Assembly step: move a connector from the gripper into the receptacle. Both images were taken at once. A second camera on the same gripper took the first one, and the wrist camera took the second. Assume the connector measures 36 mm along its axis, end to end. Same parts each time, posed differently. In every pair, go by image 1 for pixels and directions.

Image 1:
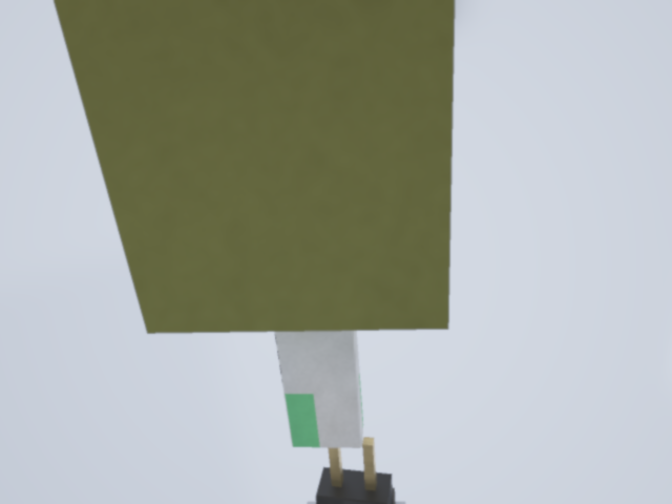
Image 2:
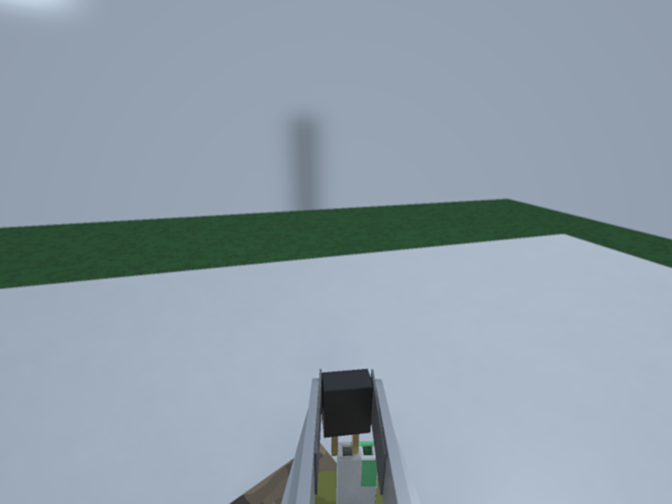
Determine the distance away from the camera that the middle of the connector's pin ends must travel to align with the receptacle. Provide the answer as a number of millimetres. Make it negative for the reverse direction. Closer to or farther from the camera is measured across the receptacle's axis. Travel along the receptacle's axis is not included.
1.5
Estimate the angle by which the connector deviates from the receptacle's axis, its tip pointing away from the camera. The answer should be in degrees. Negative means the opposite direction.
0
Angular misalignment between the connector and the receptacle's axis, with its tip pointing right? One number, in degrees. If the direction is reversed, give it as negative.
0
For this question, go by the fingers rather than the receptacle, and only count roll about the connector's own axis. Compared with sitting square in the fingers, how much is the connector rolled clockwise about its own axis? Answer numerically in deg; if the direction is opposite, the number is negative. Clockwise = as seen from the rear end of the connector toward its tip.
-7
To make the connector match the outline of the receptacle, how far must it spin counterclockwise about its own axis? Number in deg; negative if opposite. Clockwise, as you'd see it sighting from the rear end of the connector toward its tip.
-6
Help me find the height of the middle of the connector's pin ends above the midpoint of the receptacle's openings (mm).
0.2

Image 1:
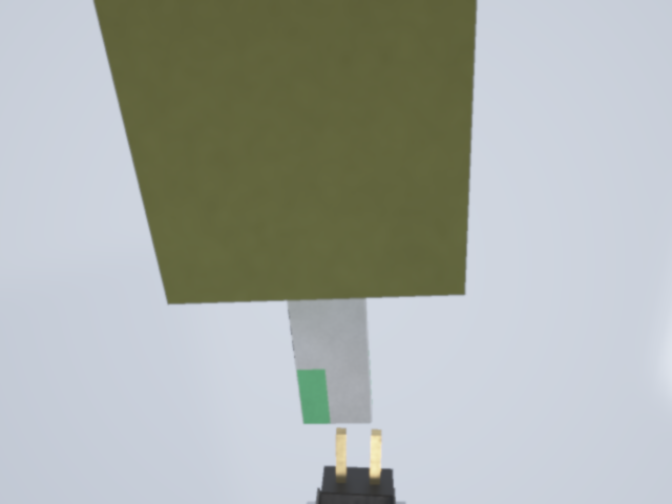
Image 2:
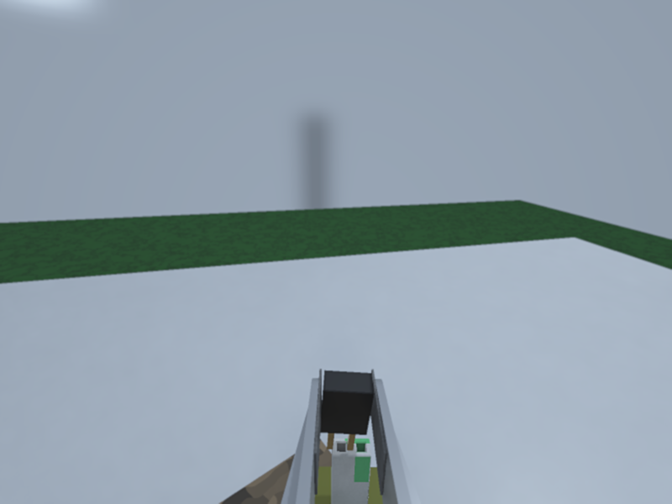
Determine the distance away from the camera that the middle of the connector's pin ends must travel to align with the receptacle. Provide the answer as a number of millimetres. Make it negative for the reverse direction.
3.1
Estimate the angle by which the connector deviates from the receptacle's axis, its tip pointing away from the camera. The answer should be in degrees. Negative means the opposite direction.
4
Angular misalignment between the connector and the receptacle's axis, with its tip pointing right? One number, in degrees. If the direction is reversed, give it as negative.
4
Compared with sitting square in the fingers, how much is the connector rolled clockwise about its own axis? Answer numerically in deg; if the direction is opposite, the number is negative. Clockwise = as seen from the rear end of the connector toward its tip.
0
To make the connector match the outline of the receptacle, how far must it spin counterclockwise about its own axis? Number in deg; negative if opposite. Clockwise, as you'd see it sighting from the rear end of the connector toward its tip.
0
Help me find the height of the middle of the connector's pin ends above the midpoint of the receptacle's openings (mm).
3.2

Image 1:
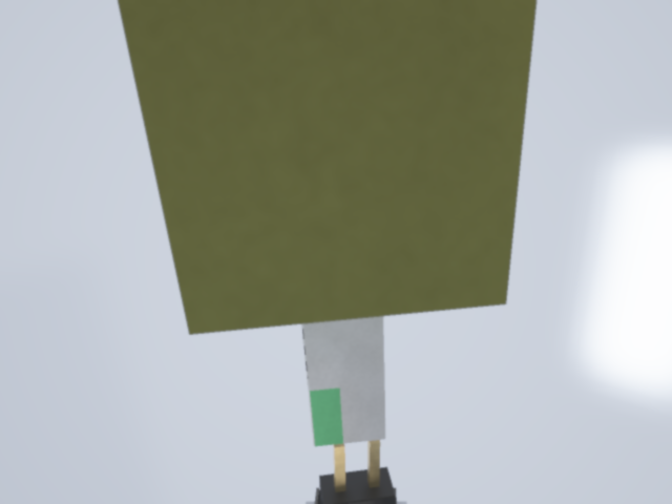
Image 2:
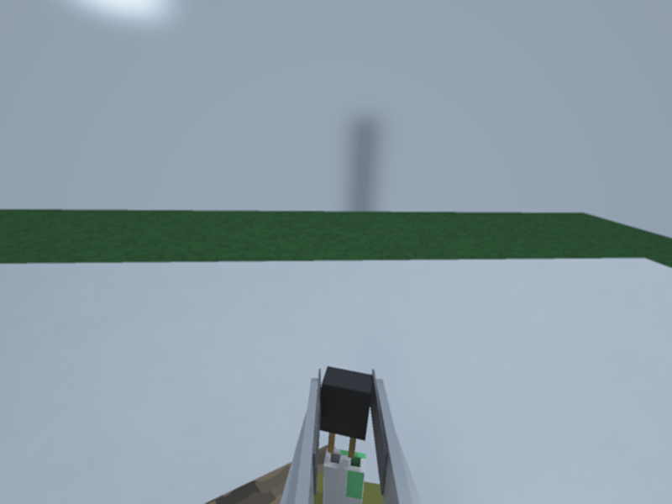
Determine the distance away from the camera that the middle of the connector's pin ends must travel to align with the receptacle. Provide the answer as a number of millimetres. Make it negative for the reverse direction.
-0.2
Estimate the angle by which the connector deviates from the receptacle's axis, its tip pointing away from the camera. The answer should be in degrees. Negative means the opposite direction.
-1
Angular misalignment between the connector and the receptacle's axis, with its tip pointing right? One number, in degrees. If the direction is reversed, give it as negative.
2
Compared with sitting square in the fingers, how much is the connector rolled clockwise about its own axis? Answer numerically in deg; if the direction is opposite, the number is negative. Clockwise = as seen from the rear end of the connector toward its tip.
12
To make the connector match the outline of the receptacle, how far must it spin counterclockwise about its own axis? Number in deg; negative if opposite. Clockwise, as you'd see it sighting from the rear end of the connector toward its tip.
3
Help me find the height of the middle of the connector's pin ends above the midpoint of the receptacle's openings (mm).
3.1
